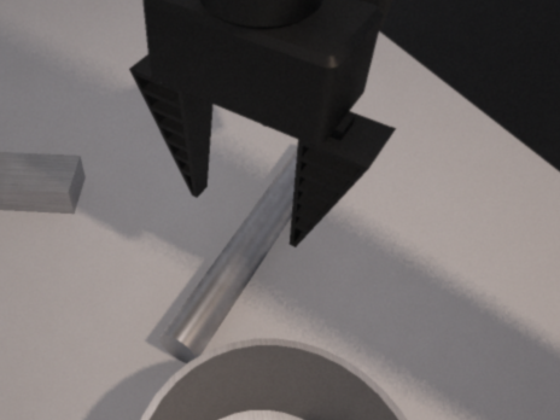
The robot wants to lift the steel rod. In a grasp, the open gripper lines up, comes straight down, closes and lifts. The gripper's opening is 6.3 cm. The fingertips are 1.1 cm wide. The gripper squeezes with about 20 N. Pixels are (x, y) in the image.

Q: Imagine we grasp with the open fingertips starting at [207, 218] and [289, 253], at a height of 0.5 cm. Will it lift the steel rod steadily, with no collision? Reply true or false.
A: true
